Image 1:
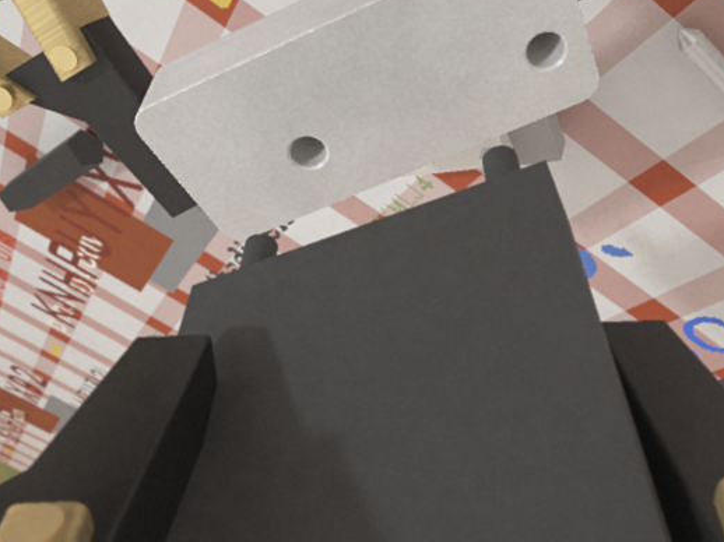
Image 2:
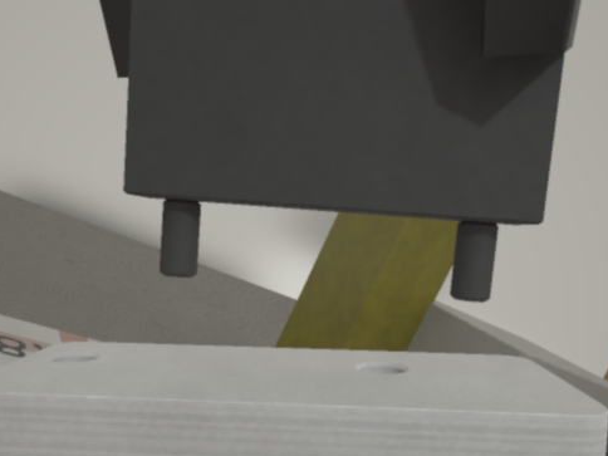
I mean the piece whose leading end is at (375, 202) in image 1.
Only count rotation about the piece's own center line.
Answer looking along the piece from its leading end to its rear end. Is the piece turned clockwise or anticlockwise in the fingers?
clockwise
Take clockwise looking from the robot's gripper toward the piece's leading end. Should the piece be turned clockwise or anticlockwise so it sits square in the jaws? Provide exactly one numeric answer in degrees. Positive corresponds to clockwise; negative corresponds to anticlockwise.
23
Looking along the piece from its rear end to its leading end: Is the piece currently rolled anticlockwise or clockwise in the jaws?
anticlockwise
